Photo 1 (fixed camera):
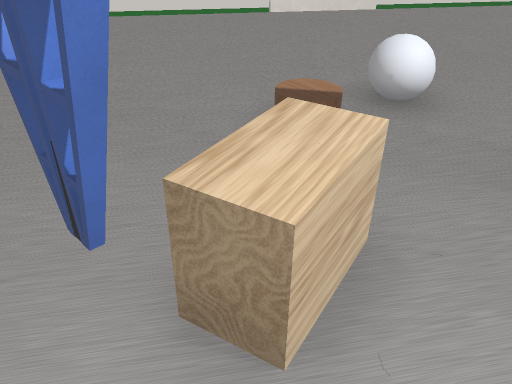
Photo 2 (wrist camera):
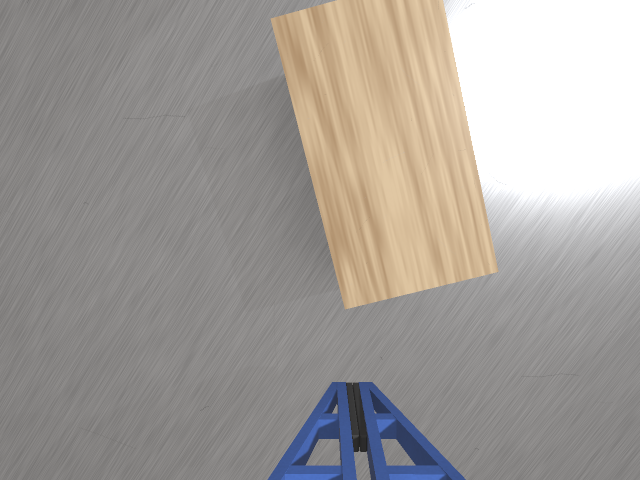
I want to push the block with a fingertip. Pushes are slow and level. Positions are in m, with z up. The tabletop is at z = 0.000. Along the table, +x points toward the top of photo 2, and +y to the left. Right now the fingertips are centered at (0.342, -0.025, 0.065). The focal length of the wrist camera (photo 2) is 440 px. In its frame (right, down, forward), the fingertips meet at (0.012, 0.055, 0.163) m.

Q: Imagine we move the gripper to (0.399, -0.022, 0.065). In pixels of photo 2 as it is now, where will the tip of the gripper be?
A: (344, 234)

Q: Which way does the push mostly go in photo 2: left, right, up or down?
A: up

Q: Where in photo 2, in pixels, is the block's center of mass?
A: (375, 155)

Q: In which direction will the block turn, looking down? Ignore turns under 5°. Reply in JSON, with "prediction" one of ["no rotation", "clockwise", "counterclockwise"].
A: {"prediction": "clockwise"}

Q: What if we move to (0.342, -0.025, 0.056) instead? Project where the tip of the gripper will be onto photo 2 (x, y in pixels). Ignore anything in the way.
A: (350, 377)

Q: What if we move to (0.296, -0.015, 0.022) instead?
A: (325, 436)

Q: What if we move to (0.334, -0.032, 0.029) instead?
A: (361, 366)

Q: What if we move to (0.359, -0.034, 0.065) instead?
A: (375, 343)
